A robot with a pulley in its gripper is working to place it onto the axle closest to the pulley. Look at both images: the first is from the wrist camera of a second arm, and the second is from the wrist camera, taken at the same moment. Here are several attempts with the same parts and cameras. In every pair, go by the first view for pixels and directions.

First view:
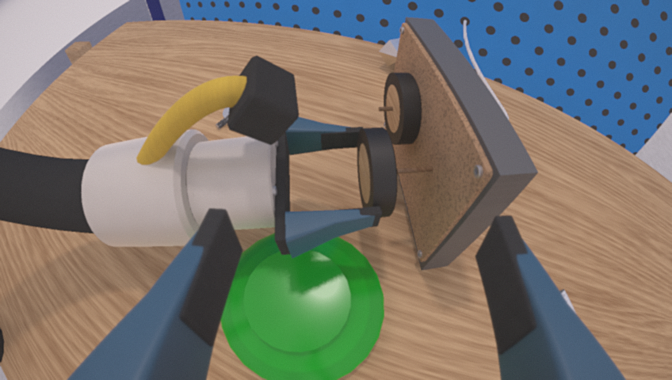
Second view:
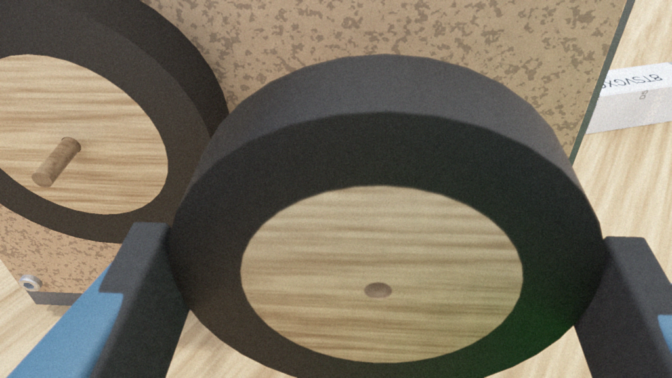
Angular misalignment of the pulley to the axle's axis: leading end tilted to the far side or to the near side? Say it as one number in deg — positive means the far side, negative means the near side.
0
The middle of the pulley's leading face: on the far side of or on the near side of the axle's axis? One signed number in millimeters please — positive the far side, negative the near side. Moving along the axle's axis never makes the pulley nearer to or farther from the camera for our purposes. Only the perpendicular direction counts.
0.0
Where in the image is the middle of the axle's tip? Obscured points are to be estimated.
(397, 171)
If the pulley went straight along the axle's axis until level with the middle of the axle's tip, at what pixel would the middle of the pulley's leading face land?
(397, 171)
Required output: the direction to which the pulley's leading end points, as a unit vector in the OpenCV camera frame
[0.99, -0.08, 0.06]

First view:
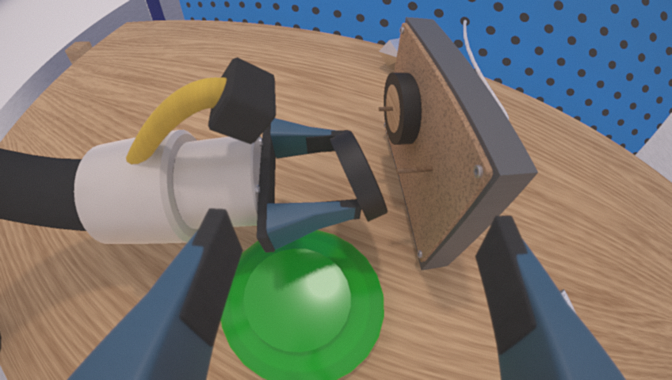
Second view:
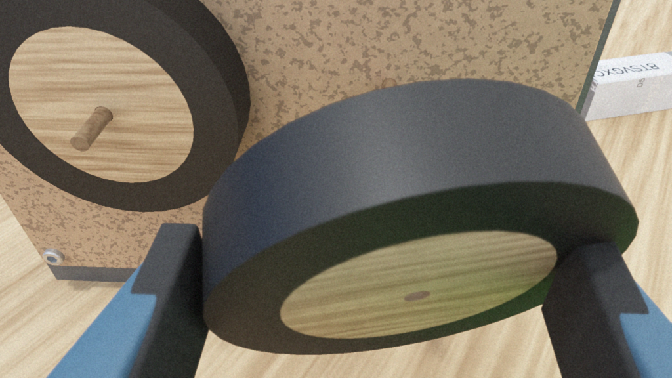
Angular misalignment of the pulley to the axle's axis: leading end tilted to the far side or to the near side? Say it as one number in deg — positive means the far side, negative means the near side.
-7
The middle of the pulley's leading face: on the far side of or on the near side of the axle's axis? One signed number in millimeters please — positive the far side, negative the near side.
-1.6
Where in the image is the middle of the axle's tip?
(397, 171)
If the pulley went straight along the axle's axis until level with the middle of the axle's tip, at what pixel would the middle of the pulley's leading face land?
(397, 169)
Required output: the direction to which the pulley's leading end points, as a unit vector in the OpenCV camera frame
[0.91, -0.41, -0.07]

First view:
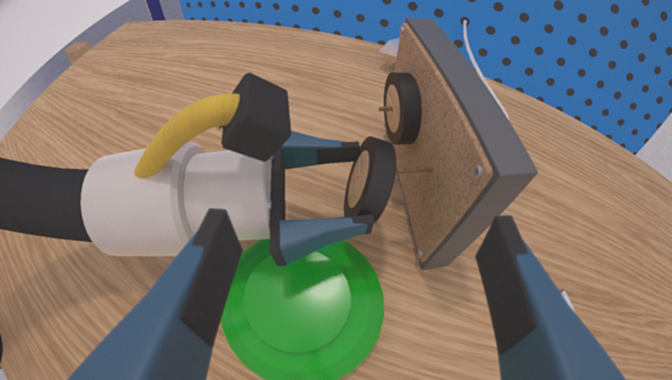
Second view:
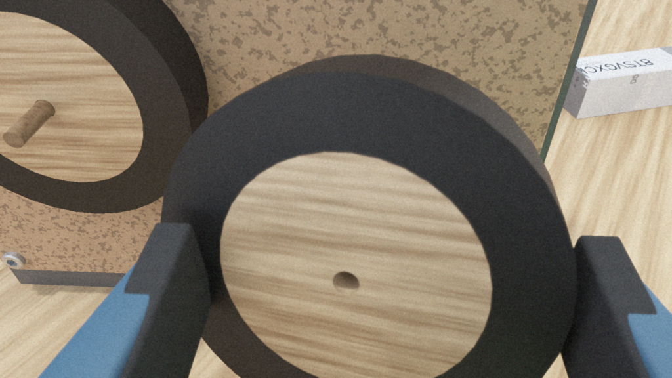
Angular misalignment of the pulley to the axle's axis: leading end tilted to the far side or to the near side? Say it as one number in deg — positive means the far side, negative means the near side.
7
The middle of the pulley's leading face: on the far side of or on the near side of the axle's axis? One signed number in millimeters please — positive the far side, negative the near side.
5.1
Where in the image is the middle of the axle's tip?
(397, 171)
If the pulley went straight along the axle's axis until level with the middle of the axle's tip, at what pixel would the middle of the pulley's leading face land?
(395, 182)
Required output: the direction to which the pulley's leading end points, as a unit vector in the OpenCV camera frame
[0.95, 0.24, 0.19]

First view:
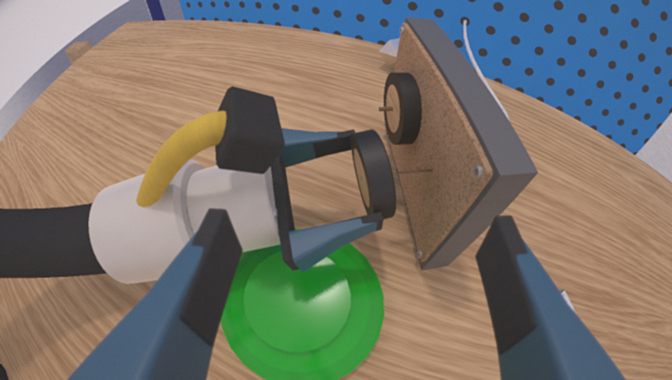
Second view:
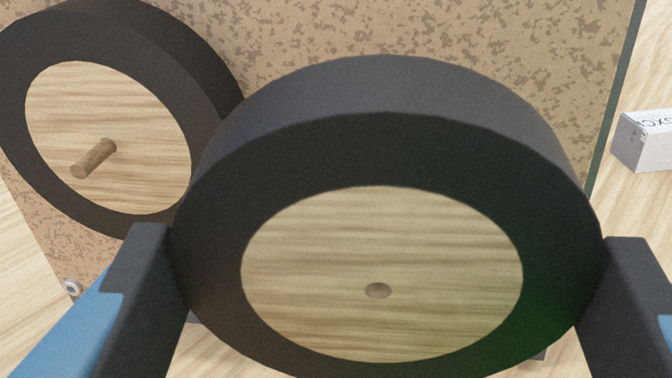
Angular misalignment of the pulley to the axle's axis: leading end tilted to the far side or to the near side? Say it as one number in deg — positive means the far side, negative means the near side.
-2
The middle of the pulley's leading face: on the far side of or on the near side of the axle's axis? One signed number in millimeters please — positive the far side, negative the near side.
-0.8
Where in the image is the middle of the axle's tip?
(397, 171)
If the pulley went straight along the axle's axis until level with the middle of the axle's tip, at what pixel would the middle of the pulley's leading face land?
(397, 172)
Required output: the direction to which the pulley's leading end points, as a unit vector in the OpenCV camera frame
[0.97, -0.23, 0.03]

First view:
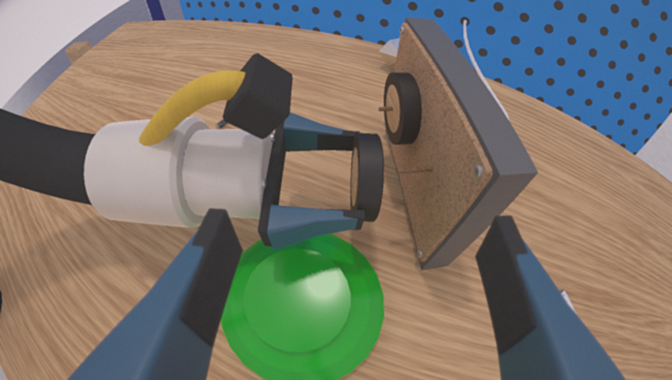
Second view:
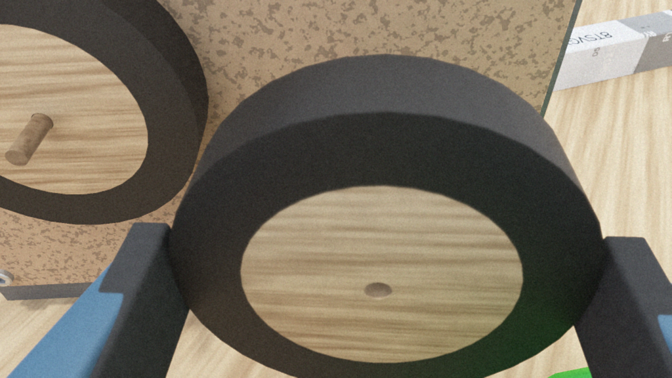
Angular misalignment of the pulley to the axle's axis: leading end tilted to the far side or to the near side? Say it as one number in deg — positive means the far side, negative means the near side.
-2
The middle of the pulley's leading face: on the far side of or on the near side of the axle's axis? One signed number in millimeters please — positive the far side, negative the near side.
3.7
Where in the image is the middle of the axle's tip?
(397, 171)
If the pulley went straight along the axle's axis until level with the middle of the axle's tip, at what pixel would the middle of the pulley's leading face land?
(395, 176)
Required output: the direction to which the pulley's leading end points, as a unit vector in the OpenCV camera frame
[1.00, 0.03, 0.04]
